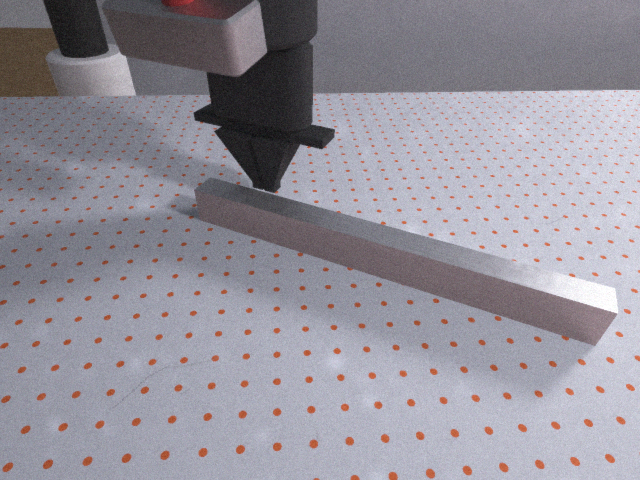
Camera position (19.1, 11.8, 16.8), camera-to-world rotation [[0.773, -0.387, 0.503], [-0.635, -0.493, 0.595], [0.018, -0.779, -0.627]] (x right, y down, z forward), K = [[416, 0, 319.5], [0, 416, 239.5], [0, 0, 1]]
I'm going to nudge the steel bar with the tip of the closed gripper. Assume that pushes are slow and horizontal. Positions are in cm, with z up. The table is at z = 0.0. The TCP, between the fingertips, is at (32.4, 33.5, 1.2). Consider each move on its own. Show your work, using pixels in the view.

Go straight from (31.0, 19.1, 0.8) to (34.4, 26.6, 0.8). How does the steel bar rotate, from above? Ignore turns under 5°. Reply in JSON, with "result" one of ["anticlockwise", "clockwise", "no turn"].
Center of mass: (374, 248)
Path: (407, 324) to (353, 227)
Looking along the push, its line passes 0.3 cm left of the center of mass.
That leaves almost no lever to turn it.
Answer: {"result": "no turn"}

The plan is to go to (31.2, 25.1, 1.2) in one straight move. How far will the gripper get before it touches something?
Path of the gripper's tip: (266, 187) to (331, 255)
Height above the table: 1.2 cm to 1.2 cm
After 2.8 cm, a finger hits the steel bar at (262, 191).
Answer: About 2.8 cm
